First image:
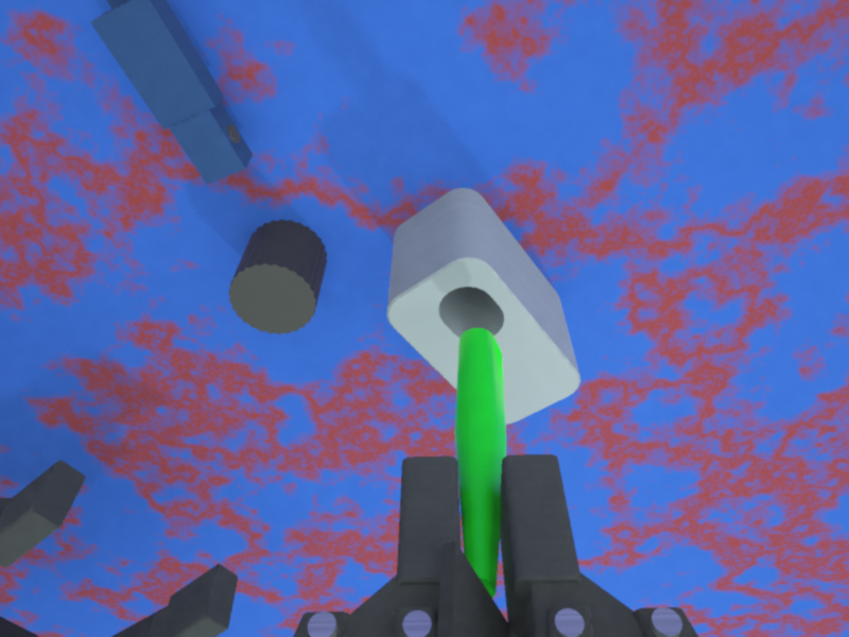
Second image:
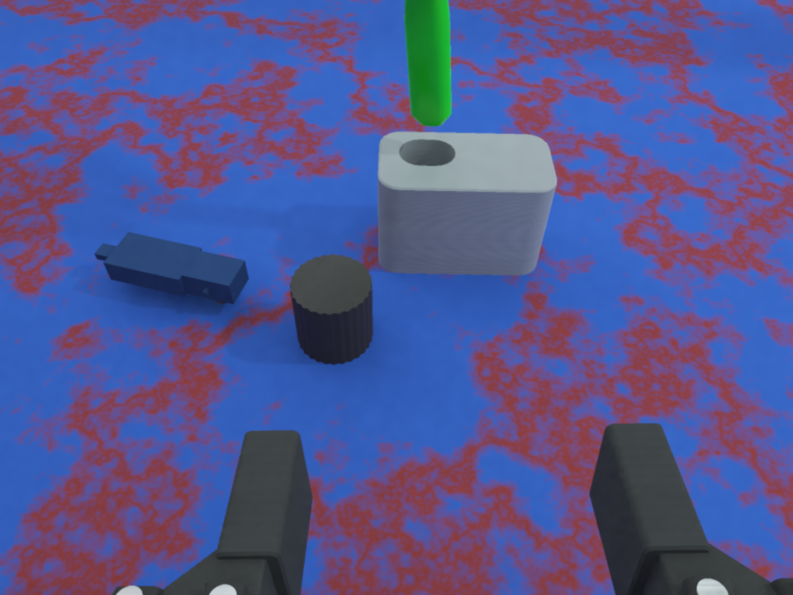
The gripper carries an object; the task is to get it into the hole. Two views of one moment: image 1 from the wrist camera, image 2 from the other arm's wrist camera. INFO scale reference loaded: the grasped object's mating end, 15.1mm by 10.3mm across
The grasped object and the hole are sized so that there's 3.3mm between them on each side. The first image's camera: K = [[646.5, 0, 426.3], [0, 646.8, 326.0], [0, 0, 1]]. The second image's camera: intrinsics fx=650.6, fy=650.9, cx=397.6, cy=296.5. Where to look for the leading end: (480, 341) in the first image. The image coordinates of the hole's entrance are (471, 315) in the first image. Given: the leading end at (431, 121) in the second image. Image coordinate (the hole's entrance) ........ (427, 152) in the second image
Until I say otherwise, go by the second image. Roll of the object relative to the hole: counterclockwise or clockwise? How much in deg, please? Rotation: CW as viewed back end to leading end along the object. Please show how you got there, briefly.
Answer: Across its leading end, its midline runs from (419, 120) to (443, 122)
Matched to the hole, that would run from (419, 122) to (443, 120)
So it's rolled about 13° clockwise
Answer: clockwise, 13°
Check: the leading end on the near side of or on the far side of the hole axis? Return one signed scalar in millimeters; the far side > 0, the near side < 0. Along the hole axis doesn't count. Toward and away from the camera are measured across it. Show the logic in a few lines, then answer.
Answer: The second image: leading end at (431, 121), hole at (427, 152)
The first image: leading end at (480, 341), hole at (471, 315)
Let g be the gap along the axis, d the offset away from the second image's camera, and s the offset to the right in the second image
s ≈ 0.9 mm
In the second image it looks 11.3 mm out along the axis: 0.81 g + 0.58 d = 11.3
In the first image it looks 1.9 mm across the axis (right is positive): 0.88 d + 0.47 s = 1.9
Solving: g = 12.7 mm, d = 1.7 mm
Answer: 1.7
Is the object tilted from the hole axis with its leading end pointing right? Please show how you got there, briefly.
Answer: Leading end at (431, 121)
30 mm back along its center line: (428, 44)
If it were straight, that would be at (436, 44)
The difference has a component of 8.5 px left
At about 2.96 px/mm, that's 8.5 / 2.96 = 2.9 mm
Its back end leans asin(2.9 / 30) = 6° that way, so its leading end points right
Answer: yes
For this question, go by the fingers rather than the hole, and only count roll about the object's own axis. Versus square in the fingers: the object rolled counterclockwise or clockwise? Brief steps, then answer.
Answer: Across its leading end, its midline runs from (419, 120) to (443, 122)
Square in the fingers, that would run from (421, 118) to (441, 124)
So it's rolled about 22° counterclockwise
Answer: counterclockwise
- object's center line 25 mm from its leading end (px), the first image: (480, 398)
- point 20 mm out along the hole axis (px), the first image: (475, 358)
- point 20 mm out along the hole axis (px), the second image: (430, 106)
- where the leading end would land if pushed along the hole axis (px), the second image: (429, 149)
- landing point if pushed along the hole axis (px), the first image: (478, 314)
